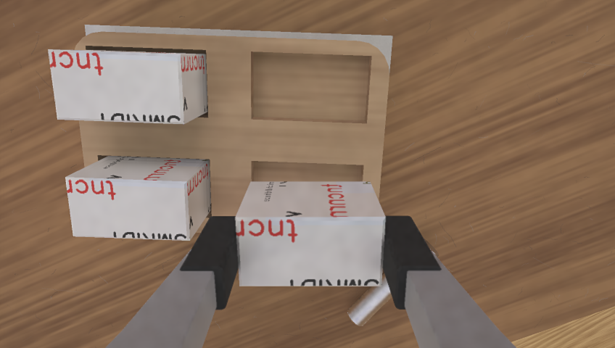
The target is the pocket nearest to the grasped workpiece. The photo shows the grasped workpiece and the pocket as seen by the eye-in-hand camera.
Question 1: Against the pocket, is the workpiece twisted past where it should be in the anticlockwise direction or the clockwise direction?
anticlockwise

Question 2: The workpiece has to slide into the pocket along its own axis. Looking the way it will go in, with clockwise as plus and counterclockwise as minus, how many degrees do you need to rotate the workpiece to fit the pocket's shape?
+2°

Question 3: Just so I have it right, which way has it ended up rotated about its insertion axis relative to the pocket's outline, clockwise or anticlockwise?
Anticlockwise

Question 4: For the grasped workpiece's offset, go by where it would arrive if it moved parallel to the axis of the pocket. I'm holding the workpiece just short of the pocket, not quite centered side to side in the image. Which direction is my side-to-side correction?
Leftward.

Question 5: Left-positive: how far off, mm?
-1.8 mm

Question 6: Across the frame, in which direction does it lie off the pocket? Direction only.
right
